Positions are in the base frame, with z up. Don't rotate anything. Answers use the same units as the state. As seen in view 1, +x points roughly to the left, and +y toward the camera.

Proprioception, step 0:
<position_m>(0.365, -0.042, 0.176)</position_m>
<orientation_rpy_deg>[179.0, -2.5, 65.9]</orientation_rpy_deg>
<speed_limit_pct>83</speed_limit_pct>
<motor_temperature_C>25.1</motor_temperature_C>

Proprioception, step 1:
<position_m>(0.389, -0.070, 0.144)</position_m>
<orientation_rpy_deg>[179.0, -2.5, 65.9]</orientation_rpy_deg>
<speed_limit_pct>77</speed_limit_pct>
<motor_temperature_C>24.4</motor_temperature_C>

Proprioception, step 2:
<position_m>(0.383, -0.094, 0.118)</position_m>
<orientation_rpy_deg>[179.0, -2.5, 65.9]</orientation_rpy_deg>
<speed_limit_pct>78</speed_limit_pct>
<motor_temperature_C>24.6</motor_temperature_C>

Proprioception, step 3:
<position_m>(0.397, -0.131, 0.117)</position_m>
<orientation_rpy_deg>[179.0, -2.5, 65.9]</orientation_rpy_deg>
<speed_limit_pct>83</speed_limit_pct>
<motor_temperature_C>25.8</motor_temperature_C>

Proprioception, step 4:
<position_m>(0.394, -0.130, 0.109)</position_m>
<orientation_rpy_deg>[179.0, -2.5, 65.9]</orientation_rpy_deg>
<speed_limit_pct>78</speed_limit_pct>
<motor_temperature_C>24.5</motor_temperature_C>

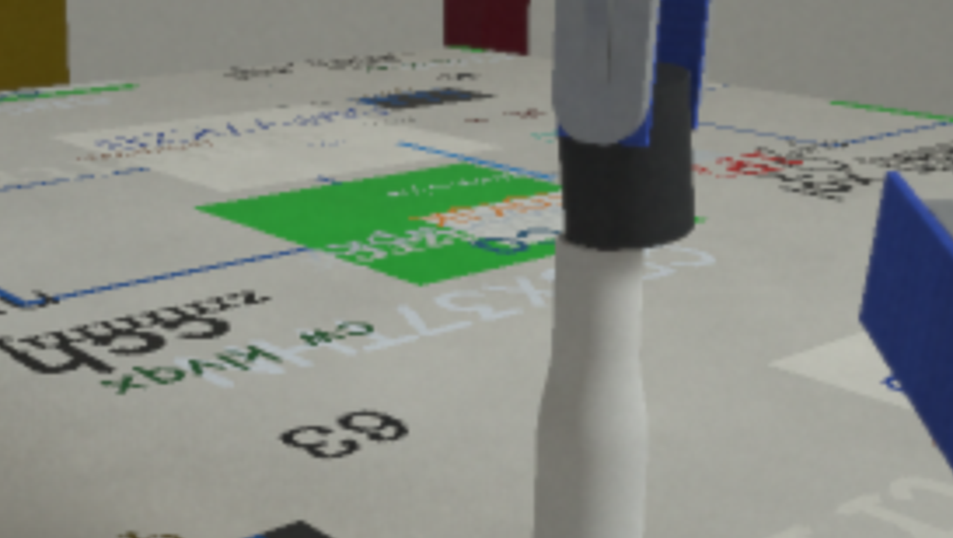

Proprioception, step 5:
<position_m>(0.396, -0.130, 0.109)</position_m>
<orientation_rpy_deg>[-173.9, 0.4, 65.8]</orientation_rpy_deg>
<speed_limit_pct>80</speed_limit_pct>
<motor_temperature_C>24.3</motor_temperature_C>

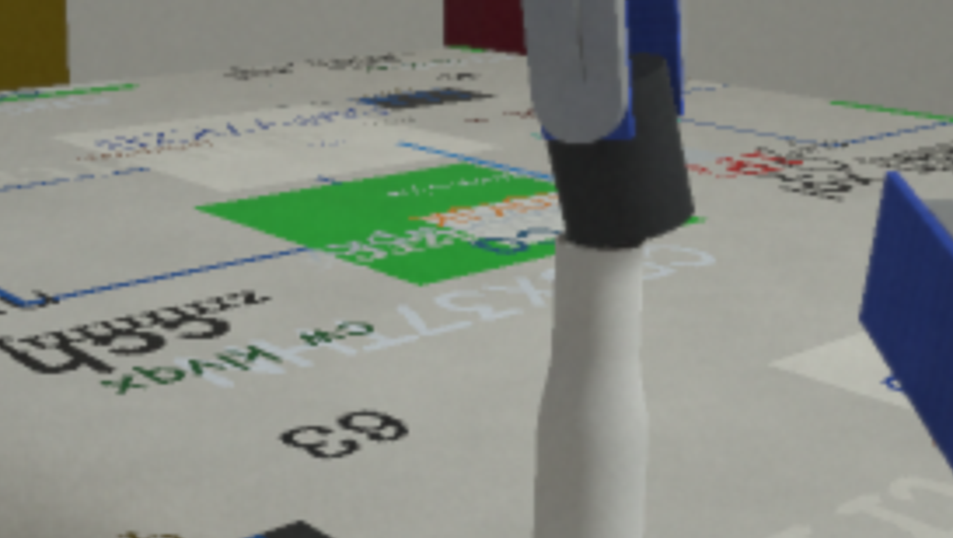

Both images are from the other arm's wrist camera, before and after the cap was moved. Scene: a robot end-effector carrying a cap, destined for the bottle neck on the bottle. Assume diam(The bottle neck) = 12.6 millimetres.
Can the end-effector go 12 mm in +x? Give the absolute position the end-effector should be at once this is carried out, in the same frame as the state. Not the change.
(0.408, -0.130, 0.109)
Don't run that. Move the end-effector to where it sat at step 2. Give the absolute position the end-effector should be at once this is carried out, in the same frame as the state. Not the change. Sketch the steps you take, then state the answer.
Now at (0.396, -0.130, 0.109)
Move by (-0.013, 0.036, 0.009)
x: 0.396 - 0.013 = 0.383
y: -0.130 + 0.036 = -0.094
z: 0.109 + 0.009 = 0.118
So: (0.383, -0.094, 0.118)
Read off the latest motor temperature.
24.3 C
